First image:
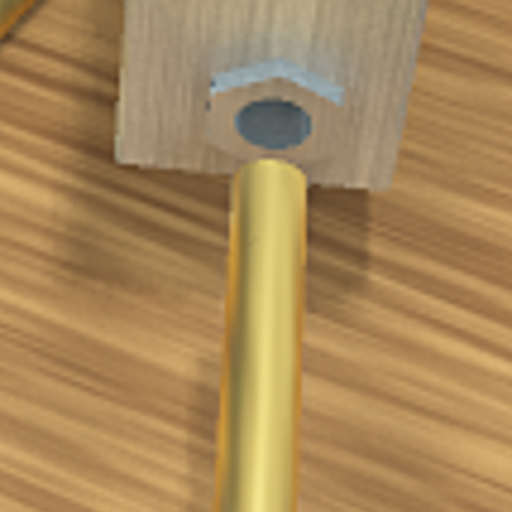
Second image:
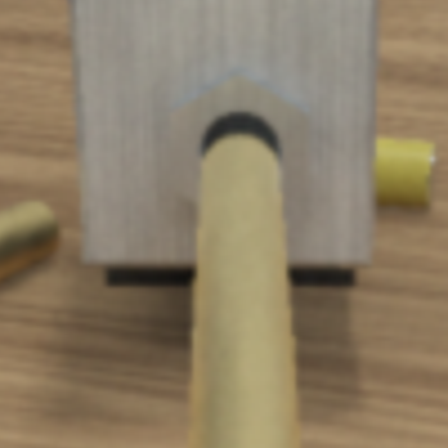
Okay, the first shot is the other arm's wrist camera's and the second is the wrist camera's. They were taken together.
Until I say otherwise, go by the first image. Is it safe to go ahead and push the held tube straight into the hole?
Yes. It's lined up and straight, so push it straight in.
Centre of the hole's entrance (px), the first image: (273, 124)
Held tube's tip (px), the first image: (270, 183)
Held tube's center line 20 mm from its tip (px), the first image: (263, 325)
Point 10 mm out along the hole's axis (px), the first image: (270, 190)
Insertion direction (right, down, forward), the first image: [0.15, -0.70, 0.70]
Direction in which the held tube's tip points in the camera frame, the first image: [0.15, -0.70, 0.70]
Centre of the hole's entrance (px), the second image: (240, 152)
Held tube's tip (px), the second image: (240, 174)
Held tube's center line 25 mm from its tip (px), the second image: (241, 250)
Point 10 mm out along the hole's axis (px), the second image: (241, 178)
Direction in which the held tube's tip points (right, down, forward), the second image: [-0.09, -0.53, 0.85]
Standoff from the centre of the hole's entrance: 9.0 mm
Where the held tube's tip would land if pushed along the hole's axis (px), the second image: (239, 151)
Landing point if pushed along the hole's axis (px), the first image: (272, 123)
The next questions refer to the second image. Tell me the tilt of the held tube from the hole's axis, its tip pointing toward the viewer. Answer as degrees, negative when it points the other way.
0.1
